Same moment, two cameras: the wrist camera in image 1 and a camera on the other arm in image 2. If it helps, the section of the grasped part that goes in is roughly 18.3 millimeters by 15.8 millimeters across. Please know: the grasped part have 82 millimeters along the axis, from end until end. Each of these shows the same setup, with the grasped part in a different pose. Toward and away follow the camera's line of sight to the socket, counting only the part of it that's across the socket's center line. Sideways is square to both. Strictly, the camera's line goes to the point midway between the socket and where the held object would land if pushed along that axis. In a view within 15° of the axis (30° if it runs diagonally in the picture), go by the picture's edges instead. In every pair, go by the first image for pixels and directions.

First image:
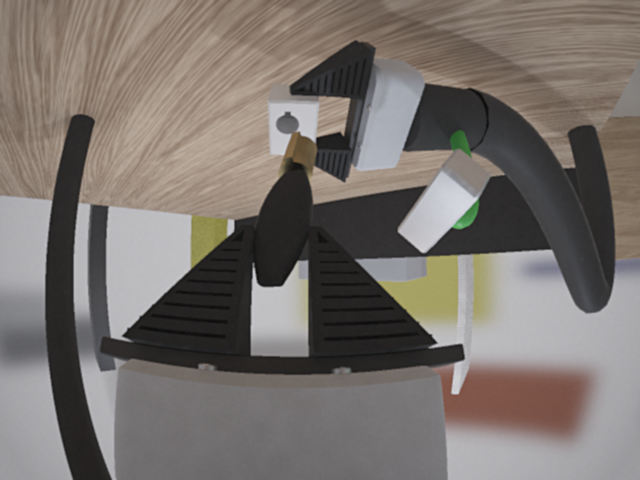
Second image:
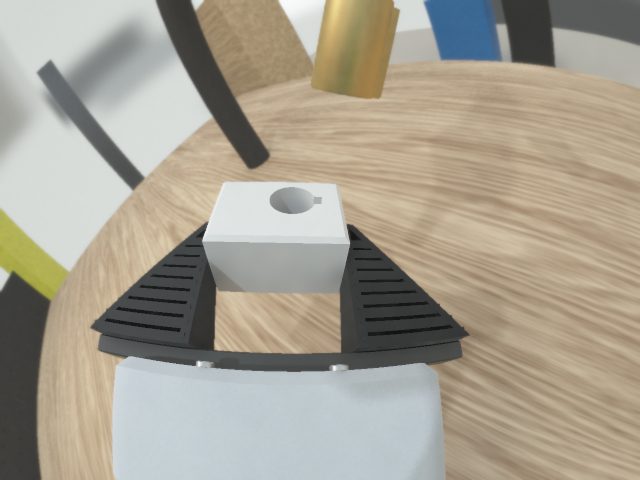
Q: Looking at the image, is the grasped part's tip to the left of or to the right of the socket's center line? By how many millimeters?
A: 9.5 mm right

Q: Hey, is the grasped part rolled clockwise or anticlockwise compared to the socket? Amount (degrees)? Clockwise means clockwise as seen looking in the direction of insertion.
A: 20° anticlockwise

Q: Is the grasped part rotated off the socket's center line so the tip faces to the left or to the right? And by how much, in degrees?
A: 7° right

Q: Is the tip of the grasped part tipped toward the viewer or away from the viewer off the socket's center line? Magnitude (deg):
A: 5° away

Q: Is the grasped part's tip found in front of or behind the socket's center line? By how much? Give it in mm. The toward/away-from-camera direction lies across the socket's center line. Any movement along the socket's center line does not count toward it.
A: 11.4 mm in front
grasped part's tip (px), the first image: (302, 147)
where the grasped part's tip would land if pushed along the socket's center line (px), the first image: (303, 110)
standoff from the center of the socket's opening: 40.7 mm

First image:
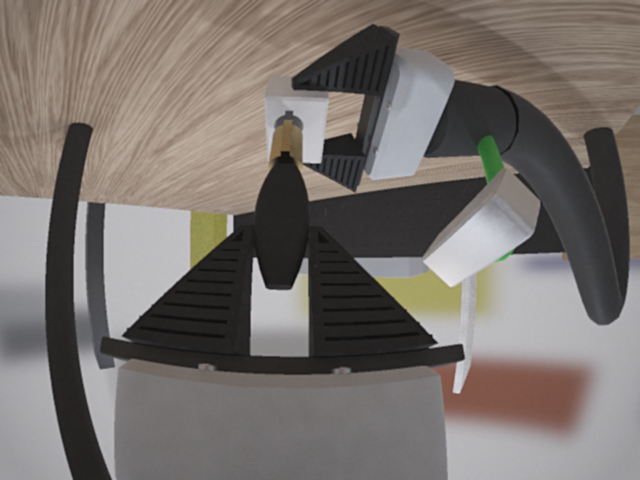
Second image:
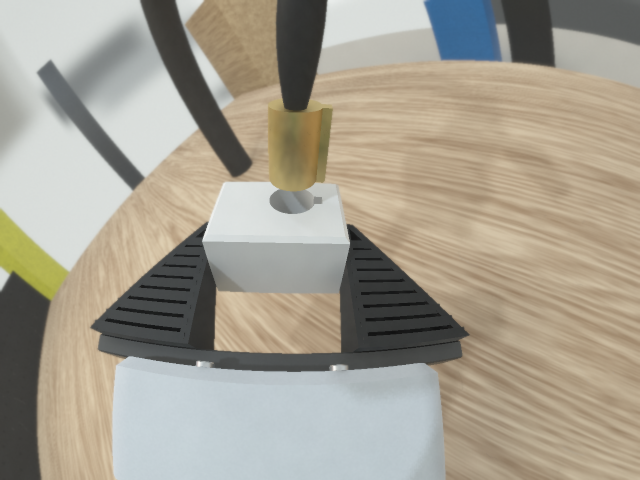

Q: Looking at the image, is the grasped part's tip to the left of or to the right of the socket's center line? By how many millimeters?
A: 0.0 mm

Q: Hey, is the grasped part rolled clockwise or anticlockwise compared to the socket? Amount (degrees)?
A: 0°

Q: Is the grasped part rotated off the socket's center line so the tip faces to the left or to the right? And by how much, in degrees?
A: 0°

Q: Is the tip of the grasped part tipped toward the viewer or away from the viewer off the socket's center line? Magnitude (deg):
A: 0°

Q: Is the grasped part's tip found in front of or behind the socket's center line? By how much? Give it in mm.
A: 0.0 mm
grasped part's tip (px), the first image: (288, 135)
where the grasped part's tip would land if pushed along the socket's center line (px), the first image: (288, 126)
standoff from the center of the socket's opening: 8.6 mm

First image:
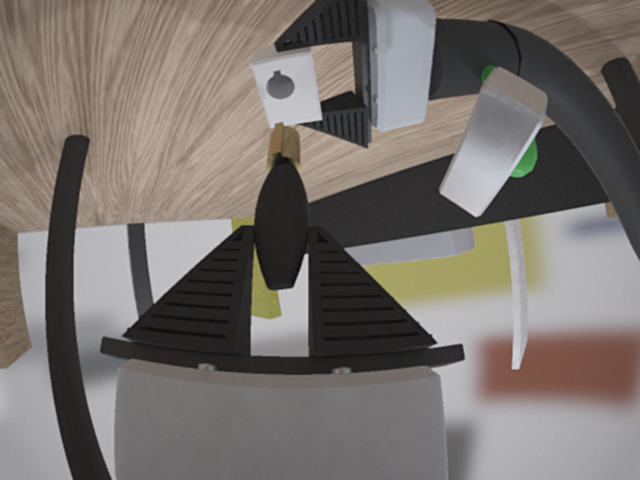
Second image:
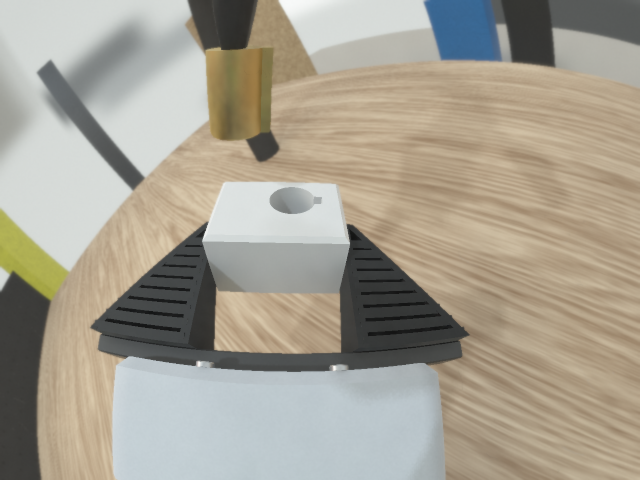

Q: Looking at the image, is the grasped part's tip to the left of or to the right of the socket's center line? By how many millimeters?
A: 4.6 mm right

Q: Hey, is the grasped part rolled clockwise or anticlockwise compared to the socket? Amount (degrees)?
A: 5° anticlockwise

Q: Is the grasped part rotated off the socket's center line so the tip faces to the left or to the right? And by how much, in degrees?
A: 0°

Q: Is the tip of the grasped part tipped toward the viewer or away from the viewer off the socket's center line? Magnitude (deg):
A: 1° away

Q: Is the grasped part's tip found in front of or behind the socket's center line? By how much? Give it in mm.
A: 17.0 mm behind
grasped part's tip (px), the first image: (284, 137)
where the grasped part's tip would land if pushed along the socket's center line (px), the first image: (286, 112)
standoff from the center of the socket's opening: 25.4 mm

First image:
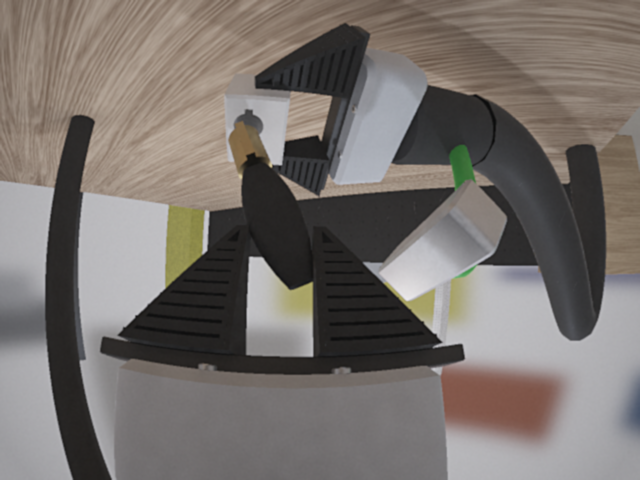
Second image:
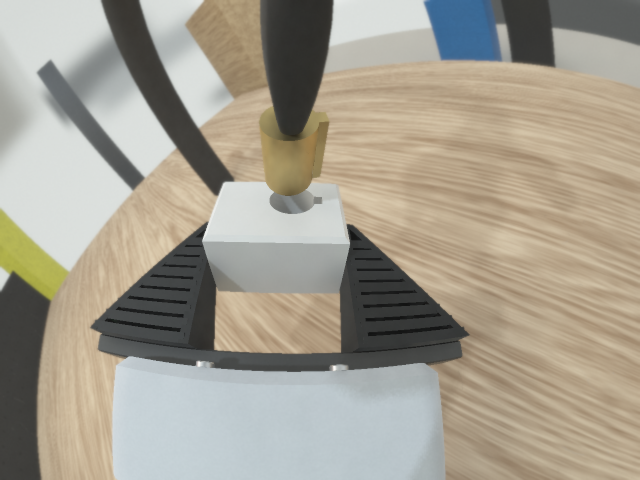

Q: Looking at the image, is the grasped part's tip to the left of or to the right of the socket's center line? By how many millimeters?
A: 1.1 mm left

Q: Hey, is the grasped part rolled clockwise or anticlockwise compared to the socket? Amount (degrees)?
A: 13° anticlockwise

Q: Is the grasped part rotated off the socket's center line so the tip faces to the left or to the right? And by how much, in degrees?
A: 21° left

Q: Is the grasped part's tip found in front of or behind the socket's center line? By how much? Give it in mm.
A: 1.7 mm behind
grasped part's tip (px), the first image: (243, 137)
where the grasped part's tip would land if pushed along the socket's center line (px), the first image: (245, 128)
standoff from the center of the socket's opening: 8.2 mm
